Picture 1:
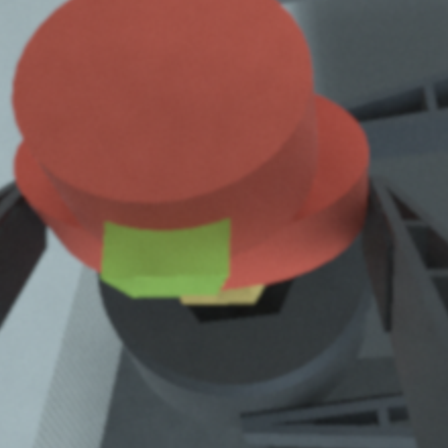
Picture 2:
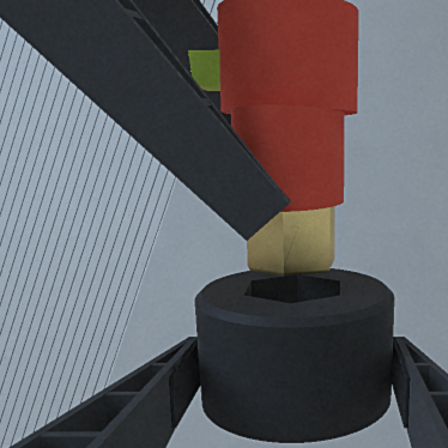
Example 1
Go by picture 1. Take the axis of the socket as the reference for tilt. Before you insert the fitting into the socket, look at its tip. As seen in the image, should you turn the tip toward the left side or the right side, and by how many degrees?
The left side, 3 degrees
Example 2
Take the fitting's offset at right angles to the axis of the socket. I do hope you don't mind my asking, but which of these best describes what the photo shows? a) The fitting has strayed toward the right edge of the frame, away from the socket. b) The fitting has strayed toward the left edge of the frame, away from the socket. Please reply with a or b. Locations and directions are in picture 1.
b
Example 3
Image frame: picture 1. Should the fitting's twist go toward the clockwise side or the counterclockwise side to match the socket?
counterclockwise
